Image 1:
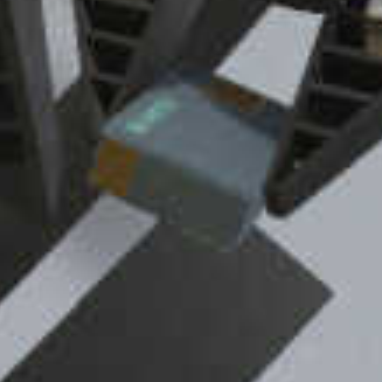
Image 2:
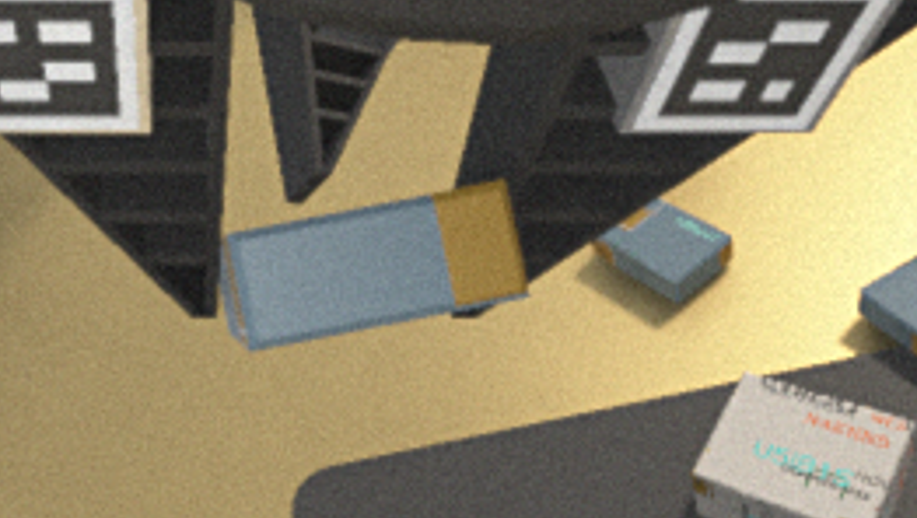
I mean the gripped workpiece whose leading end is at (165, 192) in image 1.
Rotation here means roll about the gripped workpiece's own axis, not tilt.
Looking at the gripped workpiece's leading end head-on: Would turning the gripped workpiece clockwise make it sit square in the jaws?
No

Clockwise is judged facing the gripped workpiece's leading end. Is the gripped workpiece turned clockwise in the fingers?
Yes

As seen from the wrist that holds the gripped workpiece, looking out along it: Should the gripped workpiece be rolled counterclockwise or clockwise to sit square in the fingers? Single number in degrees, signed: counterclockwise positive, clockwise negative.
-11

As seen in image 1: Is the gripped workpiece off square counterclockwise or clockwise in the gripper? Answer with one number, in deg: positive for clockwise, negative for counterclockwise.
11

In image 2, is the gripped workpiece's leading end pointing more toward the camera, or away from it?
Away
